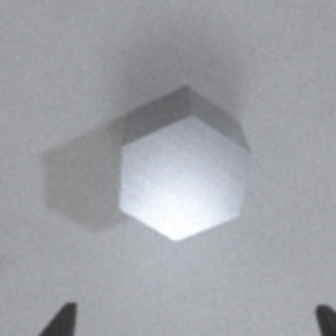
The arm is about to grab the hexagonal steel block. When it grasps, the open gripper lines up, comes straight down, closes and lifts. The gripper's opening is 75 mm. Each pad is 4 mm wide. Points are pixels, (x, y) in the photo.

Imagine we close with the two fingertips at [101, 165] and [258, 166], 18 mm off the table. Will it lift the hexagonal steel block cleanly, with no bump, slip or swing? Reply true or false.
true
